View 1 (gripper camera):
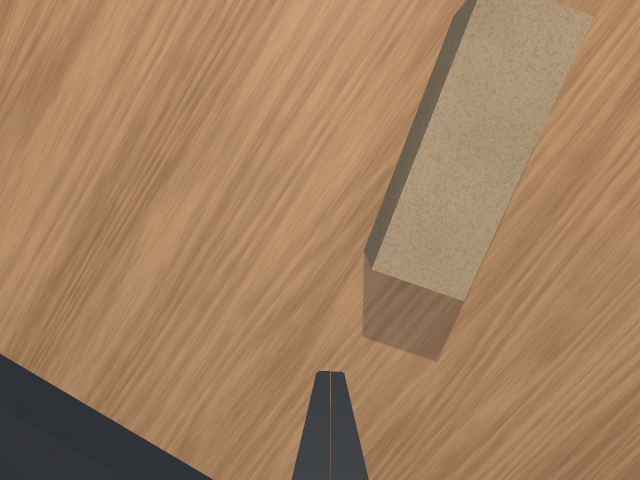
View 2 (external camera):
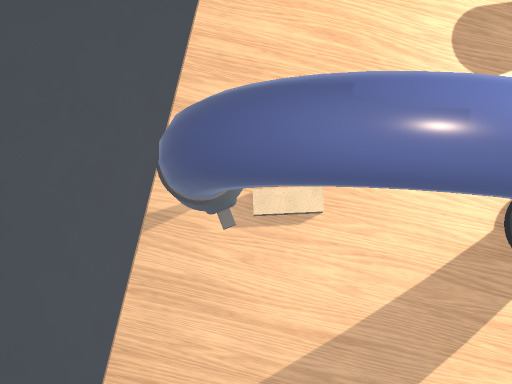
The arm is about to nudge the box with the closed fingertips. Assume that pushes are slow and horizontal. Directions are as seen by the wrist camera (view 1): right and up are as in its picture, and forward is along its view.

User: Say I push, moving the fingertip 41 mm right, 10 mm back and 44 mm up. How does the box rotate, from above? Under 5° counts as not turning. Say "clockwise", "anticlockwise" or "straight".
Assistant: anticlockwise

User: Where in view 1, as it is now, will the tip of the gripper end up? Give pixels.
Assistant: [476, 234]
